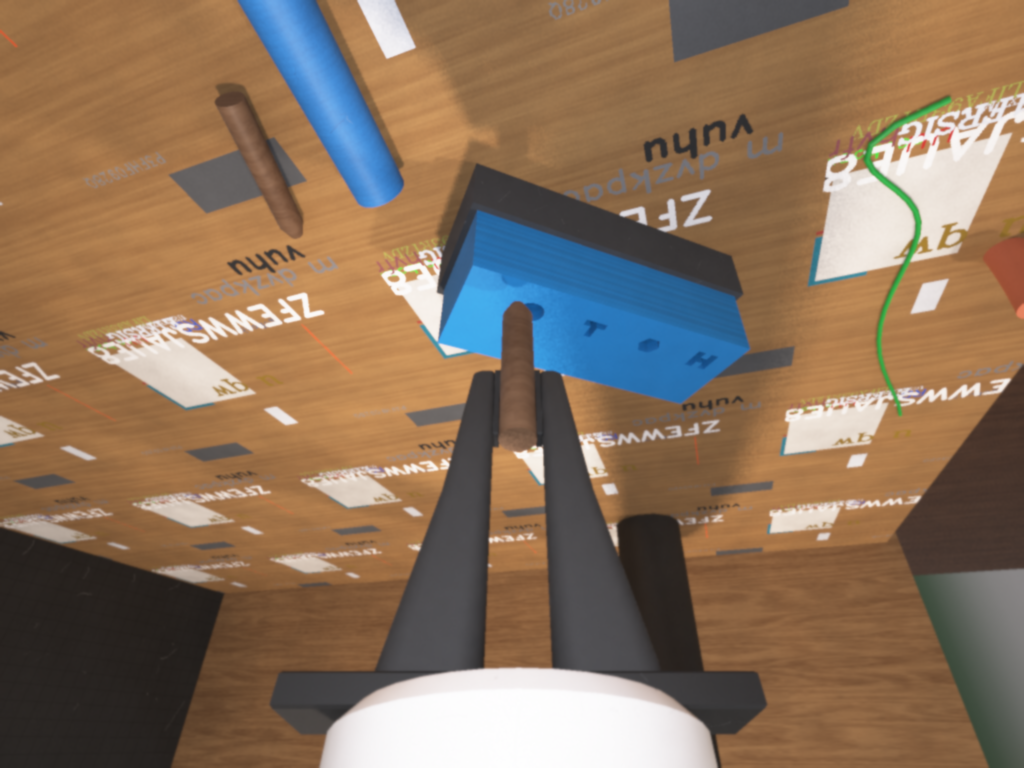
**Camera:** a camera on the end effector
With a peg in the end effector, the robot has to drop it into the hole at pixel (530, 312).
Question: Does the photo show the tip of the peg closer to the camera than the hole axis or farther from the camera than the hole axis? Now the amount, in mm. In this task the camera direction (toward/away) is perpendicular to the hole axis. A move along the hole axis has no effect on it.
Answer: 13.6 mm closer

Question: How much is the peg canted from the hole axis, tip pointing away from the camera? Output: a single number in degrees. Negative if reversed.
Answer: 11.6

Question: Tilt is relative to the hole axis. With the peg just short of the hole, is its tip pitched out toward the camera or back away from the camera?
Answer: Back away from the camera

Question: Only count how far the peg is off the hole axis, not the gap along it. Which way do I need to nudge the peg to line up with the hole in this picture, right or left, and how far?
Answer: Right, 4.9 mm

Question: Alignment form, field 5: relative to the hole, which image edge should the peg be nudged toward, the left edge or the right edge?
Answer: Right edge
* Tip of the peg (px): (517, 306)
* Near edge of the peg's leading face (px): (517, 300)
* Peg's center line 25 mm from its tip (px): (517, 353)
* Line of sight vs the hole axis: 48.4 degrees
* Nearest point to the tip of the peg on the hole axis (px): (530, 331)
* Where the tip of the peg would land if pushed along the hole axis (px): (517, 287)
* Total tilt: 11.6 degrees
